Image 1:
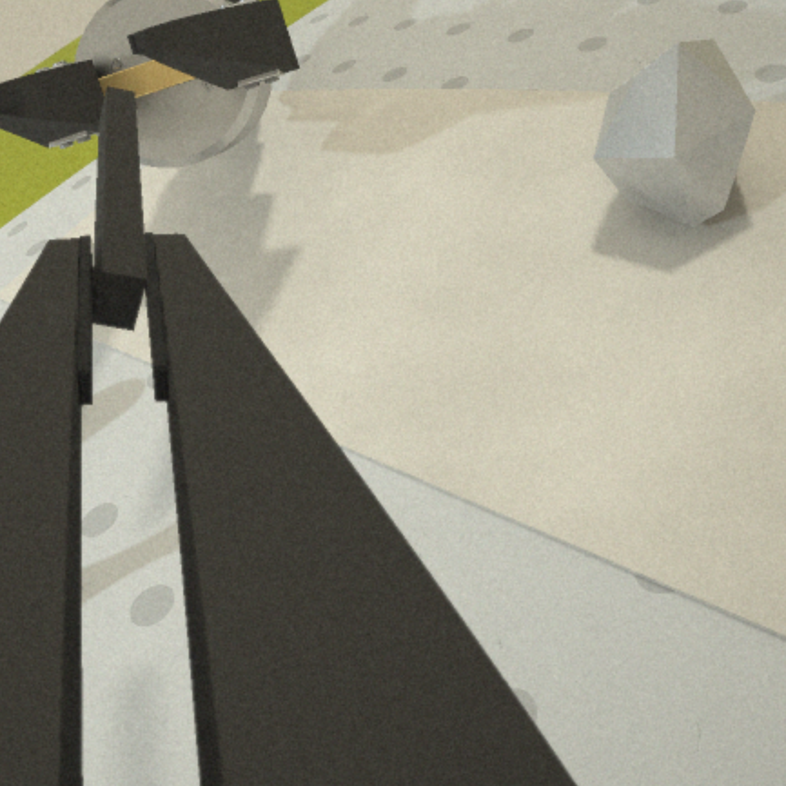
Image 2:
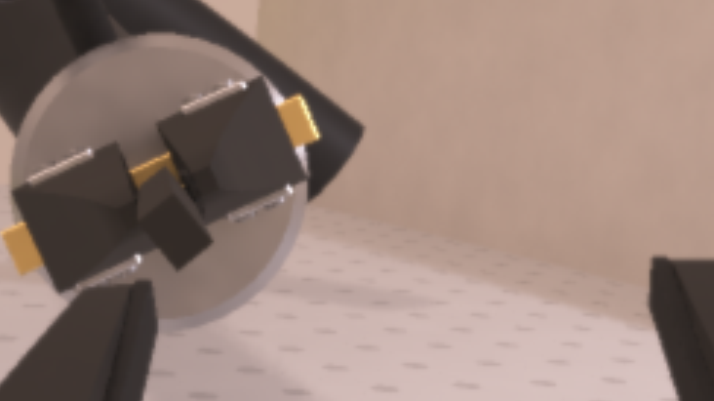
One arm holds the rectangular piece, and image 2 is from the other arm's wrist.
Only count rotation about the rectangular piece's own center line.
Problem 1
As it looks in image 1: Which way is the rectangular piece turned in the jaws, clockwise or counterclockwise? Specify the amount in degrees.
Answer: 14 degrees clockwise

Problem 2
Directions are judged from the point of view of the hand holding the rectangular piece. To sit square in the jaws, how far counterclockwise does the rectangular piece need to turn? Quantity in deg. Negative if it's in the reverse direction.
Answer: 14

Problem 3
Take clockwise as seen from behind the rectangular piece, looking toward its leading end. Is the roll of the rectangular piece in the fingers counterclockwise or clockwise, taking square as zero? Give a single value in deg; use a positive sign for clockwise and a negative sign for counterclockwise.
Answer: 14
